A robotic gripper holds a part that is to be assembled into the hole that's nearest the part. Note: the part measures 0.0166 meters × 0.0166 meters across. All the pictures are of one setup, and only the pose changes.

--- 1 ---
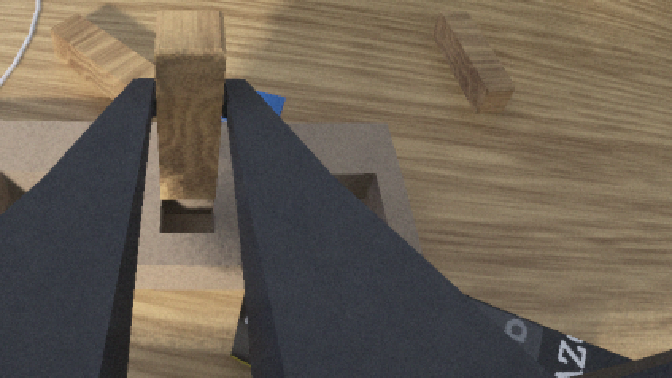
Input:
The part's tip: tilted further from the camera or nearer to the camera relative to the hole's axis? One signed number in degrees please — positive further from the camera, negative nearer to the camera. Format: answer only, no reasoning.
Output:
0
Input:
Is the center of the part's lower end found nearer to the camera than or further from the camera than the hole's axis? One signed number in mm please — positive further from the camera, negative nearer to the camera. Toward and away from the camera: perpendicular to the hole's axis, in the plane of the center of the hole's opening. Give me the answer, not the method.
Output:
0
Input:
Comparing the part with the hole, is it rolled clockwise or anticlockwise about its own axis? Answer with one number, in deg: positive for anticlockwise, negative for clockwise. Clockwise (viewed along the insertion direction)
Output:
0
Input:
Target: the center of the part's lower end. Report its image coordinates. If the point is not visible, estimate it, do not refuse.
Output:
[188, 179]
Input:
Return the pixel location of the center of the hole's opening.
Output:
[187, 210]
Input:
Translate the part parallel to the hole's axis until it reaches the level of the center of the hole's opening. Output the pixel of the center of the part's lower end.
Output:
[187, 210]
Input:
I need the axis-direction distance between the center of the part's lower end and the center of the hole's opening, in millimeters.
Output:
17

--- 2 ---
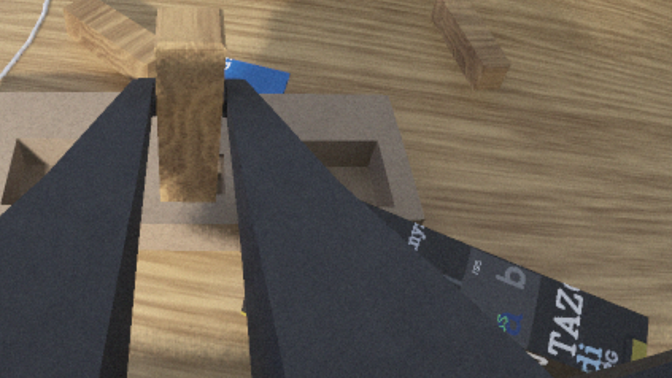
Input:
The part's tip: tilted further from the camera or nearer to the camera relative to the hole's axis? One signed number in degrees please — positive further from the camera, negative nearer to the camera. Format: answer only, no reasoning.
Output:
-3
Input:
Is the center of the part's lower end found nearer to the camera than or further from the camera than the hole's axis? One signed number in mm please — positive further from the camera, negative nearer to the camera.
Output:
-17
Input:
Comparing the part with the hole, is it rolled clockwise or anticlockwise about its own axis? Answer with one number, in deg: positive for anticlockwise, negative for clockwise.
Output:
0
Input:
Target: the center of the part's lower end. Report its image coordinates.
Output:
[188, 183]
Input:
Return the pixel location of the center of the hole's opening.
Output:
[198, 173]
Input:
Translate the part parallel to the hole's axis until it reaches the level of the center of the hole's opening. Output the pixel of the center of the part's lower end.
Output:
[187, 213]
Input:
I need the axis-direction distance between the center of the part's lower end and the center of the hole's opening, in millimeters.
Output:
17

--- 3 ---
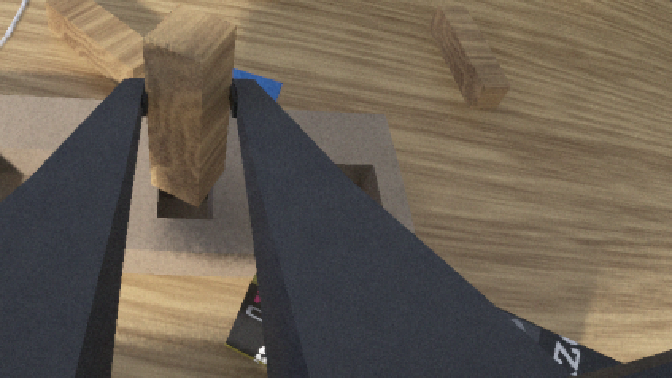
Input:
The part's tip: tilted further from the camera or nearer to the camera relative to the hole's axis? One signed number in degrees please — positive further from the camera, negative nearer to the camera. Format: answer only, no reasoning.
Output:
-2
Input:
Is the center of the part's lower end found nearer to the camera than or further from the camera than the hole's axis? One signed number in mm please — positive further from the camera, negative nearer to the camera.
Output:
-2
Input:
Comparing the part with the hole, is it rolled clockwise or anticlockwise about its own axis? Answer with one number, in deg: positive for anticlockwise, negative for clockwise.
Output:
-31
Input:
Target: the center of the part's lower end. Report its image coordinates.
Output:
[188, 179]
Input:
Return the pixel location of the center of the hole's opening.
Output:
[185, 195]
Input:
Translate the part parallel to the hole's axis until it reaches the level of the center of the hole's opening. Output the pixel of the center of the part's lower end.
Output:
[185, 199]
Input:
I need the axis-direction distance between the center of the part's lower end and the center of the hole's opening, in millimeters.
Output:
12

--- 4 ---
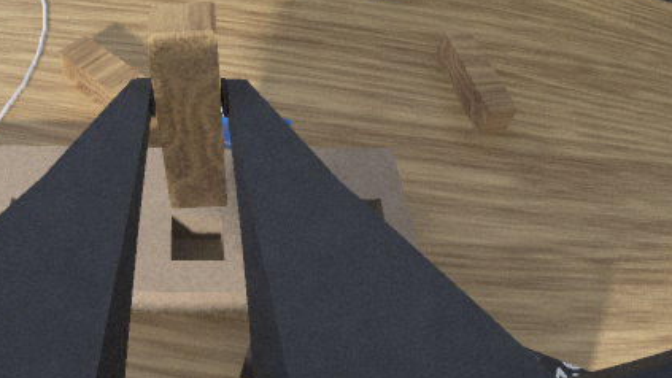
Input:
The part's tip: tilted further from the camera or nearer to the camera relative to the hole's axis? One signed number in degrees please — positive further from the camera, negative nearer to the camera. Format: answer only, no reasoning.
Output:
-8
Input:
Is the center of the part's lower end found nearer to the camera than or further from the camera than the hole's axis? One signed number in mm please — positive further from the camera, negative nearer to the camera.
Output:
0
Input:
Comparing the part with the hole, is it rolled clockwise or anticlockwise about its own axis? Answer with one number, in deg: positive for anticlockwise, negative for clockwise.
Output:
0
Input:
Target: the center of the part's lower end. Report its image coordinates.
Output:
[199, 190]
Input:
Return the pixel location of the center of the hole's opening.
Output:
[197, 237]
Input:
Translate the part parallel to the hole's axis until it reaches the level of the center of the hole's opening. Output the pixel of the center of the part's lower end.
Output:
[197, 238]
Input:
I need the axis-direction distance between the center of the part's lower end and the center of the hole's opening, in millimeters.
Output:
28

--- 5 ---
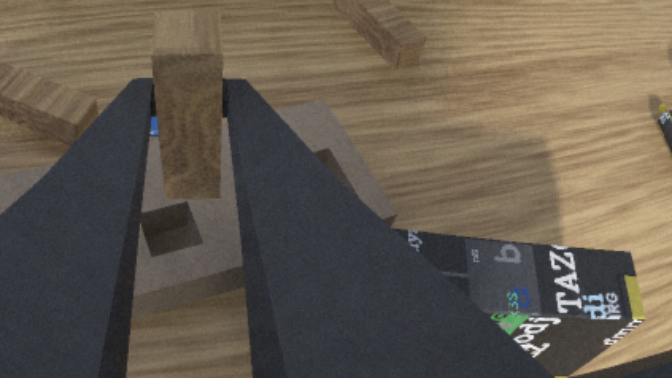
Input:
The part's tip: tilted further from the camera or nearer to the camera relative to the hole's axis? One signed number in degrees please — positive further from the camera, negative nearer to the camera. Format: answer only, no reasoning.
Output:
0
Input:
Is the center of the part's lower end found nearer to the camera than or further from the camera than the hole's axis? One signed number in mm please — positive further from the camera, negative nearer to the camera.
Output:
3
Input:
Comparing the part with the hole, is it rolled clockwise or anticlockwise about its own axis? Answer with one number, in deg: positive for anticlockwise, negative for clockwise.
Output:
-18
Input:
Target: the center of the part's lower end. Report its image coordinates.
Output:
[192, 179]
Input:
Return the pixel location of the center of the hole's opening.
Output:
[169, 228]
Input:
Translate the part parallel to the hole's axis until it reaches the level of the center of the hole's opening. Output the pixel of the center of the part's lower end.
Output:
[192, 220]
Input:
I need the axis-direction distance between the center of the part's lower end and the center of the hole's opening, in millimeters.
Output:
23

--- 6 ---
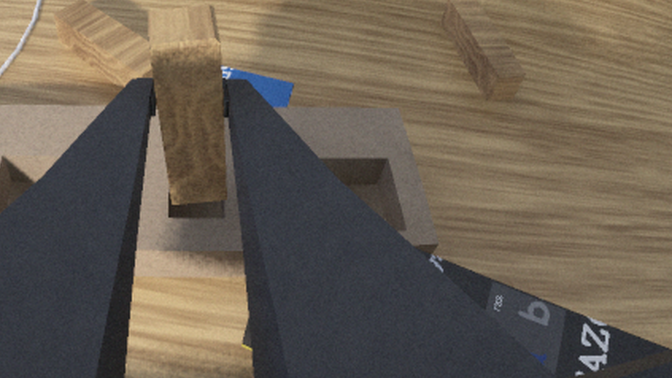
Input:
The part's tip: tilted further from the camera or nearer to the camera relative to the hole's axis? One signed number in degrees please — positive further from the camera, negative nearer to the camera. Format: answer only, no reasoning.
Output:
-3
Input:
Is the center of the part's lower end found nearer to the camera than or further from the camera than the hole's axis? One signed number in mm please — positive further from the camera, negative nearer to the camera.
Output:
-3
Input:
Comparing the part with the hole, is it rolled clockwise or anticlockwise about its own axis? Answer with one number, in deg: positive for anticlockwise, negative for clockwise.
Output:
4
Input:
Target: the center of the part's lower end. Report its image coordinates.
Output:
[197, 183]
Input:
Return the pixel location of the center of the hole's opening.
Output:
[196, 194]
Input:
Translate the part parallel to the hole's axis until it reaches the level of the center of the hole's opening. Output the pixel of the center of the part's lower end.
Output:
[197, 202]
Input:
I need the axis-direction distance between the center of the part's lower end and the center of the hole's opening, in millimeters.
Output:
10

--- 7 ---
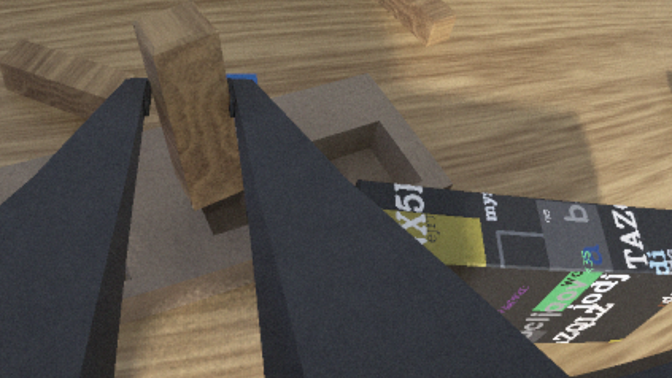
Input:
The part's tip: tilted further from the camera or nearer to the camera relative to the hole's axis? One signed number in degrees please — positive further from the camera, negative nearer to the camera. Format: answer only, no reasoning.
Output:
-3
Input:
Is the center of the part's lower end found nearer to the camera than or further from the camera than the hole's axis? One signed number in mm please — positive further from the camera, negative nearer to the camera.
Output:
-1
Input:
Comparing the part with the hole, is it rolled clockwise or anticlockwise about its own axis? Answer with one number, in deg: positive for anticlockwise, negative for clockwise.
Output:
2
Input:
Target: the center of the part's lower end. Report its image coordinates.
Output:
[209, 184]
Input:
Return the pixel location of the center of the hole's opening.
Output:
[229, 205]
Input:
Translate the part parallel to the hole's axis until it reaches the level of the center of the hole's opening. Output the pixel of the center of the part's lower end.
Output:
[208, 206]
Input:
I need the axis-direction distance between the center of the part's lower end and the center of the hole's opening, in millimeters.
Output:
12

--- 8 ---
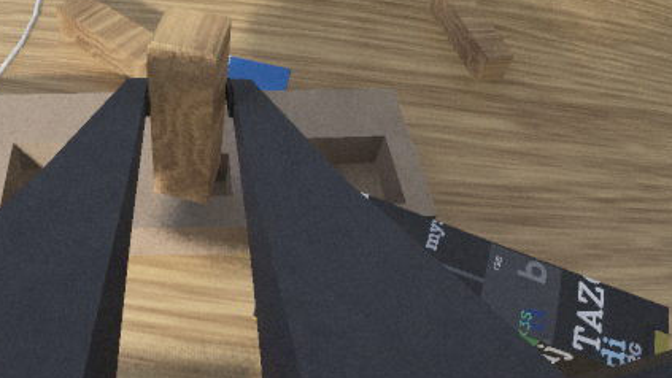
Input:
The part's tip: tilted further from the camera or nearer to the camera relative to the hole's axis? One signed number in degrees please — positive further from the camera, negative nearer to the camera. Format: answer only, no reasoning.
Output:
0
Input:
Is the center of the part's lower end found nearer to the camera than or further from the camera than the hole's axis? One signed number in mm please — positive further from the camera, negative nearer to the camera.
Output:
-11
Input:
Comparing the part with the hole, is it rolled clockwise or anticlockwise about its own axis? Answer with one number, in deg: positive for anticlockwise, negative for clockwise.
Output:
-18
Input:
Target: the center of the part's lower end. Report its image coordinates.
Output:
[188, 179]
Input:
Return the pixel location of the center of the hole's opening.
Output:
[204, 174]
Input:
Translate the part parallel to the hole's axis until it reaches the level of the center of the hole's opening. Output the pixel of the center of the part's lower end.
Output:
[187, 200]
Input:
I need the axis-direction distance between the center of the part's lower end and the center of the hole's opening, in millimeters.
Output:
11
